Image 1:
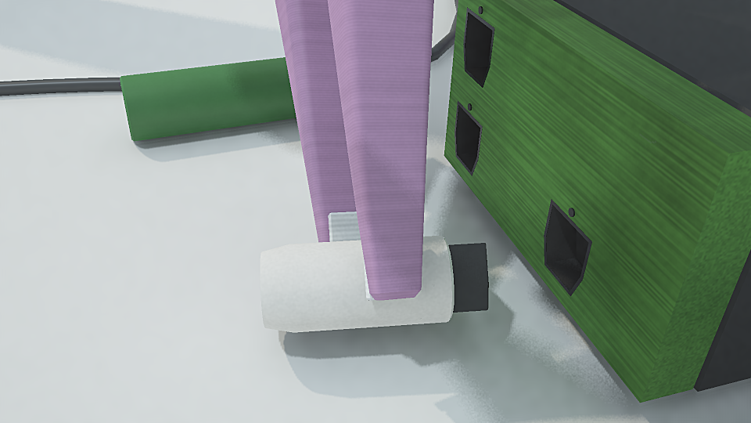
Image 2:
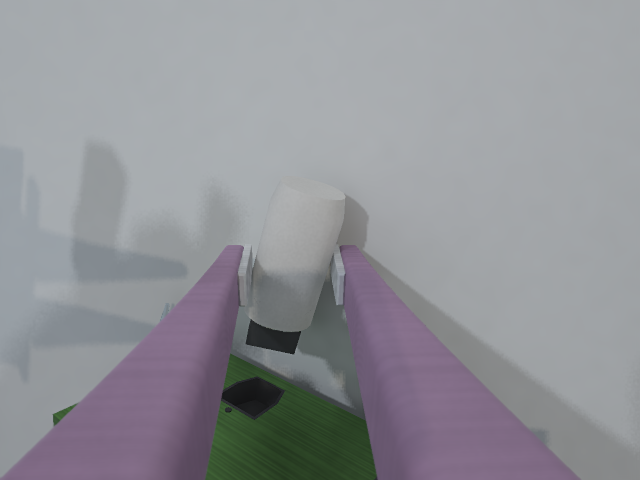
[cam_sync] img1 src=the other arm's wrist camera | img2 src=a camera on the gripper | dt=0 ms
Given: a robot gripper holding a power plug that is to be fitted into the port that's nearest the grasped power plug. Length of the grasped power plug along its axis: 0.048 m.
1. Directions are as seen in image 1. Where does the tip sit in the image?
(480, 276)

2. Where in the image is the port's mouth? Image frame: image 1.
(563, 250)

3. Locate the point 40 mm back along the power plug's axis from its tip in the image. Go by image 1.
(301, 287)

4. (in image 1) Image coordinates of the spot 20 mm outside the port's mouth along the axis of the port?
(482, 265)

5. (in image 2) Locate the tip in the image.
(271, 335)

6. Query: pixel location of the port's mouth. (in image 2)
(252, 394)

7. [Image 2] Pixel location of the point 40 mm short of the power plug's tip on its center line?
(305, 215)

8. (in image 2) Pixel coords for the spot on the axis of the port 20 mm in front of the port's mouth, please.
(256, 336)

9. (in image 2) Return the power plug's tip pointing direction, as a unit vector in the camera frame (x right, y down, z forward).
[-0.27, 0.90, 0.34]

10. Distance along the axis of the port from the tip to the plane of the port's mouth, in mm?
19.1 mm

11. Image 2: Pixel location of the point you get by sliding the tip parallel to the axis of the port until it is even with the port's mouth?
(267, 390)

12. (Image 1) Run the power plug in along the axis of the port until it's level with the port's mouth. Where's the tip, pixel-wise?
(556, 261)

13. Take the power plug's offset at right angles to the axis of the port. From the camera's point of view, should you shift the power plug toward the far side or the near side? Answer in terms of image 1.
The near side

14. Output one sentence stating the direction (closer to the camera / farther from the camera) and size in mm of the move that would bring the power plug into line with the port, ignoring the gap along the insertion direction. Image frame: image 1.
Move it 4.5 mm closer to the camera.

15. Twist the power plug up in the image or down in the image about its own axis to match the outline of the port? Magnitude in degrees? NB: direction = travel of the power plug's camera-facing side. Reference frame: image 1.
Down, 38°

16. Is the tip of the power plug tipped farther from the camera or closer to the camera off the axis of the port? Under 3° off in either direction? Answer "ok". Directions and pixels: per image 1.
Closer

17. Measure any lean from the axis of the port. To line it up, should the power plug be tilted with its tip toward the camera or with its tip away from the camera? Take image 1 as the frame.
Tilt it 10° with its tip away from the camera.

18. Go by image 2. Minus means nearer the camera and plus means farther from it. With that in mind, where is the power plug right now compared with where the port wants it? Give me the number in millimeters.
+2.4 mm

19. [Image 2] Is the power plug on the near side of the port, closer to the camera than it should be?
No
